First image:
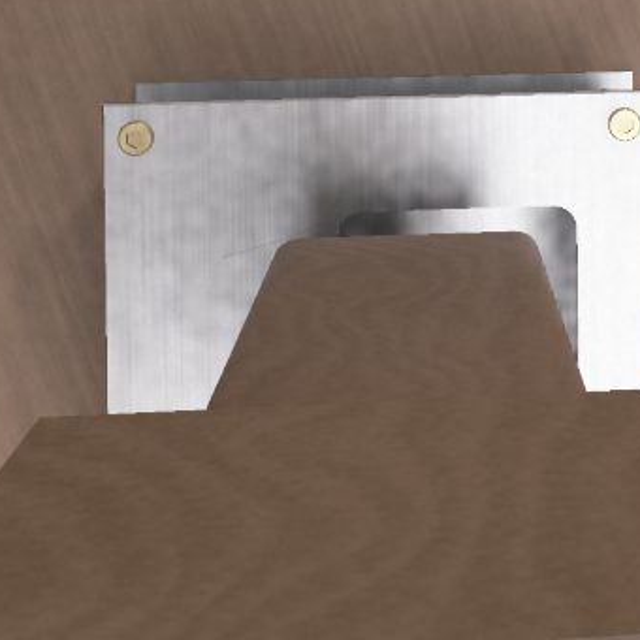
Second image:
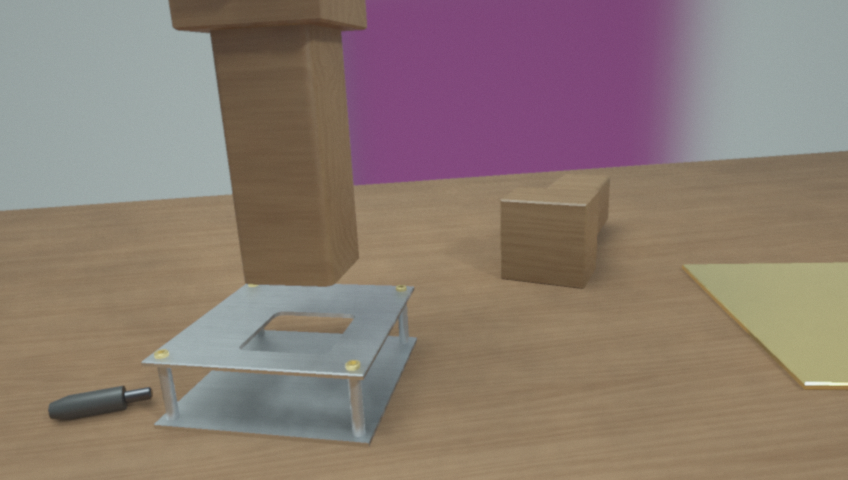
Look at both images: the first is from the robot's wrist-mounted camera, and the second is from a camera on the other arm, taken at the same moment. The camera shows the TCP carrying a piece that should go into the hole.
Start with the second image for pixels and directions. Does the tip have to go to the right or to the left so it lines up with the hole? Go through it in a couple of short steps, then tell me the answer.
Tip at [304, 269], hole at [299, 331]
Gap along the axis ≈ 25.4 mm
Pushed straight in, it lands at [310, 323]
Its miss has a component of 11.4 px to the right
Scale that way ≈ 2.34 px/mm
Offset = 11.4 / 2.34 = 4.9 mm
Answer: Left
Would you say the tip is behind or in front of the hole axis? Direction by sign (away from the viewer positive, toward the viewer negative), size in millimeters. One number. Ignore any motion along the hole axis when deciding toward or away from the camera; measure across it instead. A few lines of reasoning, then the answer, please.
The second image: tip at [304, 269], hole at [299, 331]
The first image: tip at [408, 367], hole at [459, 328]
Let g be the gap along the axis, d the offset away from the second image's camera, and s the offset to the right in the second image
s ≈ 4.9 mm
In the second image it looks 25.8 mm out along the axis: 0.91 g + 0.41 d = 25.8
In the first image it looks -7.9 mm across the axis (right is positive): -0.93 d - 0.36 s = -7.9
Solving: g = 25.4 mm, d = 6.6 mm
Answer: 6.6
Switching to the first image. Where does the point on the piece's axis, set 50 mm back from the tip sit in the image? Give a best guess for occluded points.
[403, 501]
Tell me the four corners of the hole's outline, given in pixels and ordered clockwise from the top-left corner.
[337, 212], [576, 204], [579, 441], [340, 454]
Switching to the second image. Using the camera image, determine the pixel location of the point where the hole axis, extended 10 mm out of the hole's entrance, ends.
[297, 309]
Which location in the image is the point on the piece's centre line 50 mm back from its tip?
[292, 153]
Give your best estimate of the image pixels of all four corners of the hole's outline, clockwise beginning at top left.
[235, 349], [277, 311], [357, 314], [327, 354]
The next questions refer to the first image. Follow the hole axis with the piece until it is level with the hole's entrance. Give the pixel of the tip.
[410, 320]
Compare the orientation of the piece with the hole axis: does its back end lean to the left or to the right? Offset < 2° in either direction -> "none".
none
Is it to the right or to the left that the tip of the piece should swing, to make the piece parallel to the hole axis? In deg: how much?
0°
